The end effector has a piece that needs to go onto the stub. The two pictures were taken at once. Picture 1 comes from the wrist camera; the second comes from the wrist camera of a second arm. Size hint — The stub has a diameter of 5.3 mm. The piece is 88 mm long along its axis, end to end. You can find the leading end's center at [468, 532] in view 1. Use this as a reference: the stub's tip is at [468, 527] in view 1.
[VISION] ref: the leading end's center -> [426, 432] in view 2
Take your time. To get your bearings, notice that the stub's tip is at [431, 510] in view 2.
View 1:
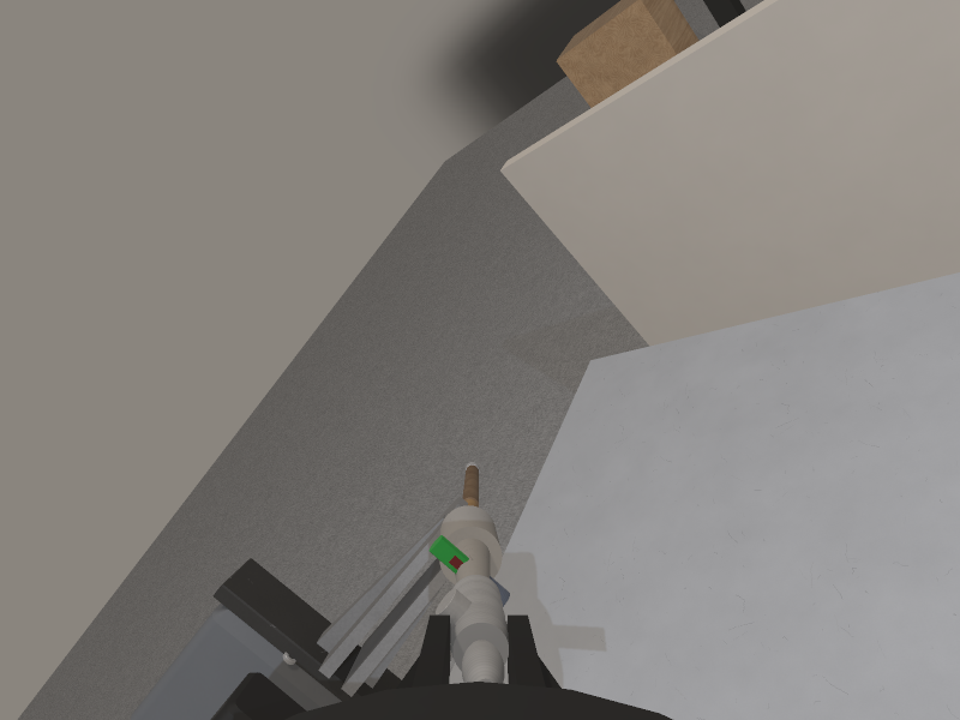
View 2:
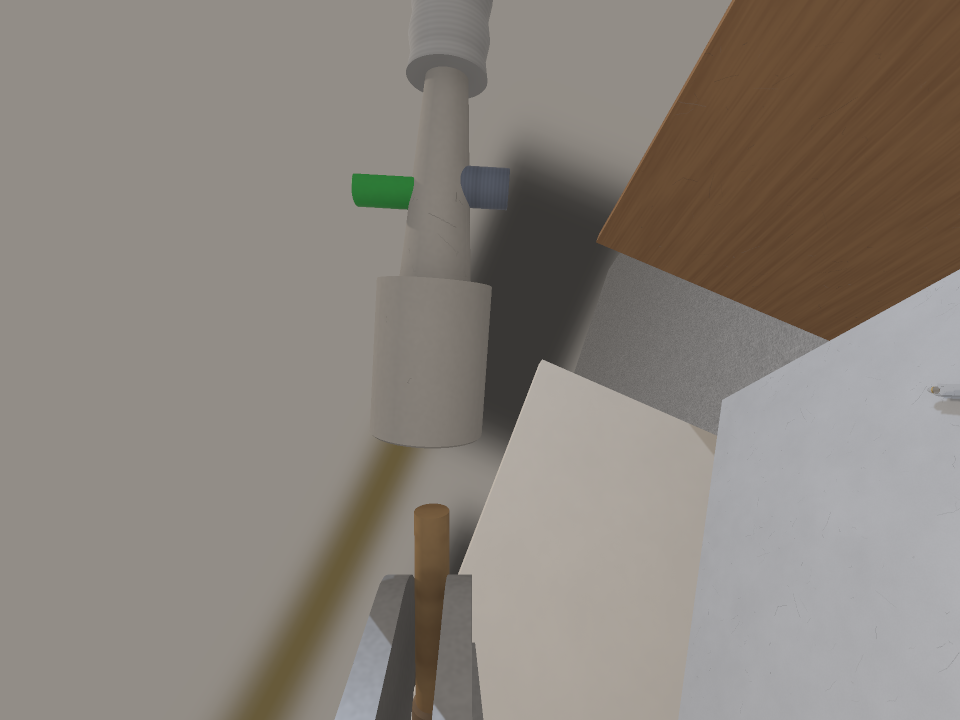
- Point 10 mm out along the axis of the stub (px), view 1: [468, 535]
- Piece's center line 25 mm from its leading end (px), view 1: [471, 561]
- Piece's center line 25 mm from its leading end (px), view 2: [436, 263]

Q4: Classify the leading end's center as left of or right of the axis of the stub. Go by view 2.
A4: Left

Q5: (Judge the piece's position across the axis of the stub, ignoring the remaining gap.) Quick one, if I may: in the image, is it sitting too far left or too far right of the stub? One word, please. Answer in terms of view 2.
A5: left

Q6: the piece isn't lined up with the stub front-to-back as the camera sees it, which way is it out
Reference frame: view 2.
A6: back, away from the camera

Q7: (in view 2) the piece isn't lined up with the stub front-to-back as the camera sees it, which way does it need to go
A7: forward, toward the camera
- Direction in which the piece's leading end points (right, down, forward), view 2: [-0.07, 0.99, 0.09]
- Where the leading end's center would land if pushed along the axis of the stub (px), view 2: [426, 508]
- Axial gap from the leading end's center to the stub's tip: 11.8 mm

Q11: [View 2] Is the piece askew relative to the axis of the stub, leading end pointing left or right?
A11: Left

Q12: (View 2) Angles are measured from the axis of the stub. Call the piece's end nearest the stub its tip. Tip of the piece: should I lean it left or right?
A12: Right.
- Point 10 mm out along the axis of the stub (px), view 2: [431, 445]
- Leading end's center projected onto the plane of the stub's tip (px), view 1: [468, 523]

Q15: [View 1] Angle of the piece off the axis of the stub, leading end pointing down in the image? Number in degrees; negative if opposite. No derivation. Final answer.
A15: -2

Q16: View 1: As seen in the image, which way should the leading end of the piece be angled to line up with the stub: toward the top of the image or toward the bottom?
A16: bottom
